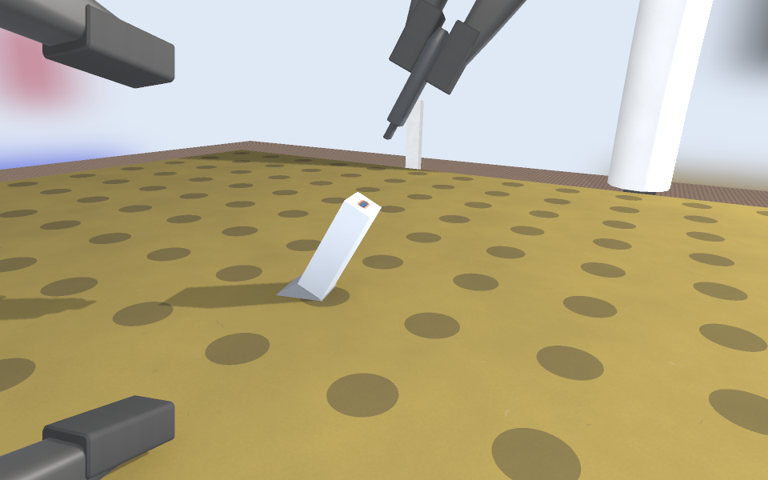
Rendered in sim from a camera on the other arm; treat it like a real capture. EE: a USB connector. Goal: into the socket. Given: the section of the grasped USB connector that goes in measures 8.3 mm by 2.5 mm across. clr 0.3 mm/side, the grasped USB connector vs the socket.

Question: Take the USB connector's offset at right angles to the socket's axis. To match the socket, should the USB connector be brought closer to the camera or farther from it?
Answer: Farther
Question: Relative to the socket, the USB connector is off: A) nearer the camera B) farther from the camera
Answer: A
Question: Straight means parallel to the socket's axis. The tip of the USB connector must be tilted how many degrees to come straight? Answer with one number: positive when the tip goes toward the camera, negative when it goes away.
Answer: -4°
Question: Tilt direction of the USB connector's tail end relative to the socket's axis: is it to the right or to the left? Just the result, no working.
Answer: Left
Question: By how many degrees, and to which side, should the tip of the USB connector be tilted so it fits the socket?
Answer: 2° to the left
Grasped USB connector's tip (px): [386, 138]
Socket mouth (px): [363, 204]
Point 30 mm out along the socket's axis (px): [397, 146]
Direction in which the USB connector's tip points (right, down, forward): [-0.48, 0.82, 0.31]
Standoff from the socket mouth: 31.3 mm
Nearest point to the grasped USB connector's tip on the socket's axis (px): [398, 144]
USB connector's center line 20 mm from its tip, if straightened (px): [411, 95]
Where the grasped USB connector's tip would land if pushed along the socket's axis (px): [352, 199]
